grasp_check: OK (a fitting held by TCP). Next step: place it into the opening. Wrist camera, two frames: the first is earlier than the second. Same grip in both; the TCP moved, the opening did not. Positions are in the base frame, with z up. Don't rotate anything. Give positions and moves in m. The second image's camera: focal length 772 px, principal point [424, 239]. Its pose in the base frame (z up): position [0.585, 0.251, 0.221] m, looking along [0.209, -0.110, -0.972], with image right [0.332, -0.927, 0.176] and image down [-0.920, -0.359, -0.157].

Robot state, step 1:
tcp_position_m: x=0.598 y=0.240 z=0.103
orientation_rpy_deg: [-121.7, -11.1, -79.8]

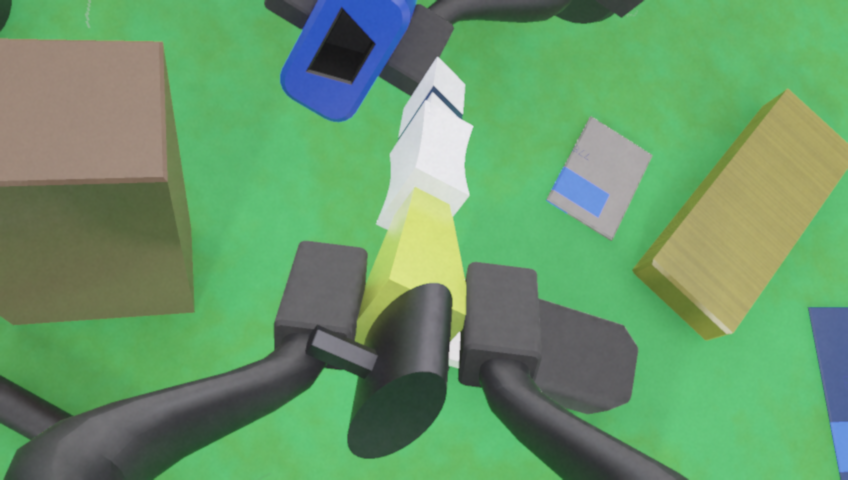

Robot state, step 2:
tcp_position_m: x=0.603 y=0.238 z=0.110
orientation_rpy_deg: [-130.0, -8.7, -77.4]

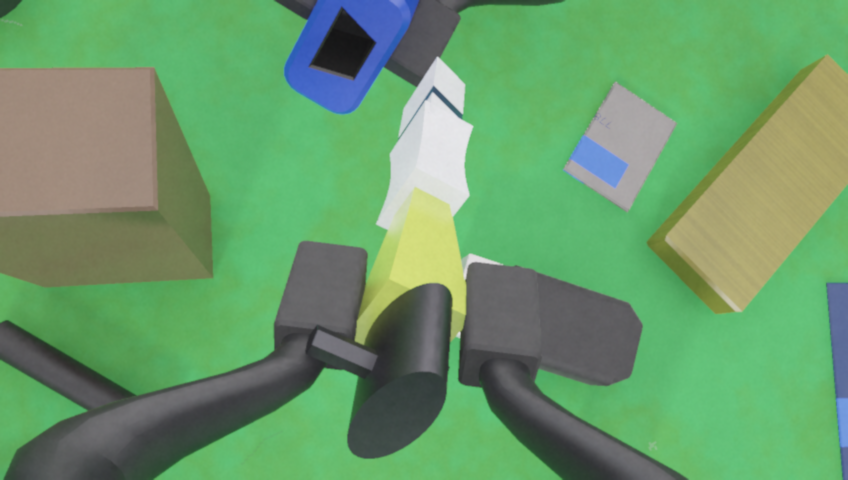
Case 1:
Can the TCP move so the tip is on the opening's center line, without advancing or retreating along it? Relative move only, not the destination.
x=0.000 y=0.020 z=-0.001

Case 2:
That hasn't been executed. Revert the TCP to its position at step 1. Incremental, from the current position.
x=-0.005 y=0.002 z=-0.007

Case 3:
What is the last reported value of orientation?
[-130.0, -8.7, -77.4]
